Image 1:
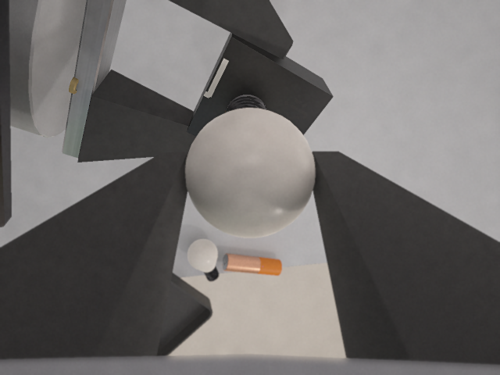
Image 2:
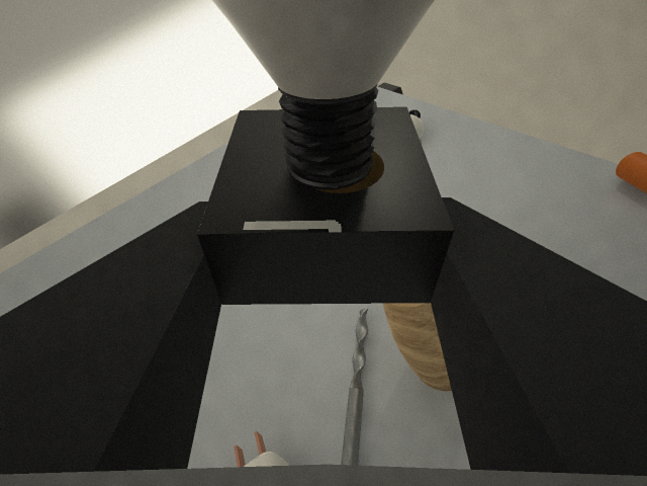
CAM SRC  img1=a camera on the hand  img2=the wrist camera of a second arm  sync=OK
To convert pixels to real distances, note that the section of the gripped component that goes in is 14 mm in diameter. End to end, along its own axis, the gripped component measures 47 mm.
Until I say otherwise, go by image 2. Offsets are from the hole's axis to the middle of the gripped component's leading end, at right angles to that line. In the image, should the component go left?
No

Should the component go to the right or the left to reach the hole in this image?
The right

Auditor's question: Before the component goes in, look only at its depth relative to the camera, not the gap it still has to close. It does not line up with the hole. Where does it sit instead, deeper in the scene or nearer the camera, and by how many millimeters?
Nearer the camera, 1 mm

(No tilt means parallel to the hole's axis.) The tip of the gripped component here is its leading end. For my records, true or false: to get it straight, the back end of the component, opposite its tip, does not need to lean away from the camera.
True
